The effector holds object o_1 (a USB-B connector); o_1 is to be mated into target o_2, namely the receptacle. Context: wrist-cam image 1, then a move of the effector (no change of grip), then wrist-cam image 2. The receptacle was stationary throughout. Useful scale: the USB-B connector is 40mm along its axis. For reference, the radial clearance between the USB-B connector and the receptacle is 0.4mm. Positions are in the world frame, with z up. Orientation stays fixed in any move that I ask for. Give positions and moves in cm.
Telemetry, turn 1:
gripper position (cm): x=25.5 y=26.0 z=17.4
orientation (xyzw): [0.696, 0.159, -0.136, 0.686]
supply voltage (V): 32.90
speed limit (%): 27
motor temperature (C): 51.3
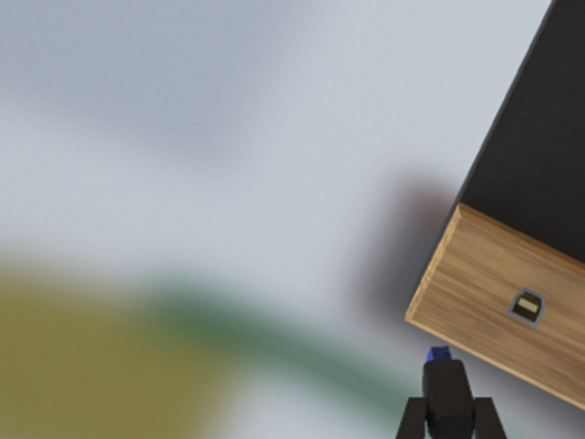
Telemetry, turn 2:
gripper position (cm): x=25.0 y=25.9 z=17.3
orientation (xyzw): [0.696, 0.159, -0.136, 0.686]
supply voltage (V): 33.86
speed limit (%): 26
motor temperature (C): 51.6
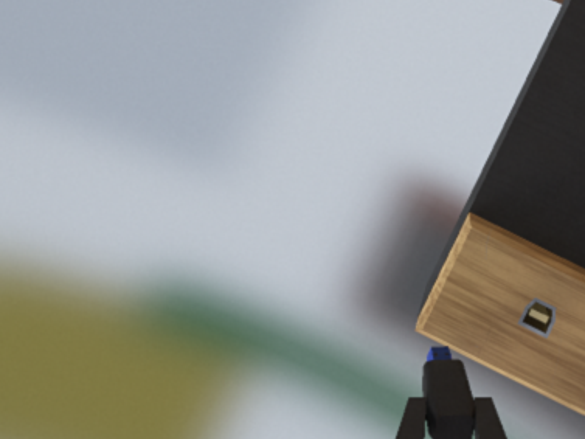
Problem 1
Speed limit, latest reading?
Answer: 26%
